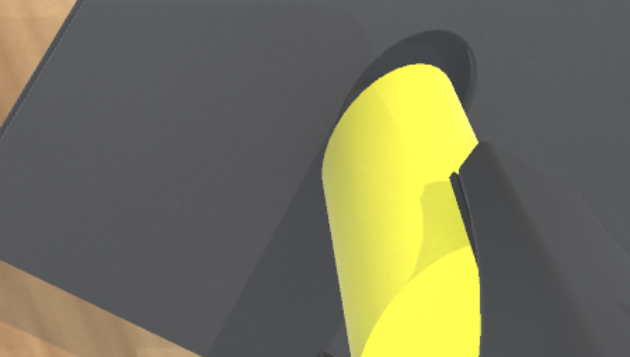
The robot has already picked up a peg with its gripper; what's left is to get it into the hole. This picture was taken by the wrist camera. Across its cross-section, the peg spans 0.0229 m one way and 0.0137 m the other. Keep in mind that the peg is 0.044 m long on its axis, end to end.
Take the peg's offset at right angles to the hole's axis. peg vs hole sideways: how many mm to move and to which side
3.1 mm, right

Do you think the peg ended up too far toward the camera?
No

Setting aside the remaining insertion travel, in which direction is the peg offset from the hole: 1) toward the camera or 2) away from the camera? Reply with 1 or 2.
2

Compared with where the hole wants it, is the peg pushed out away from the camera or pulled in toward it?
Pushed out
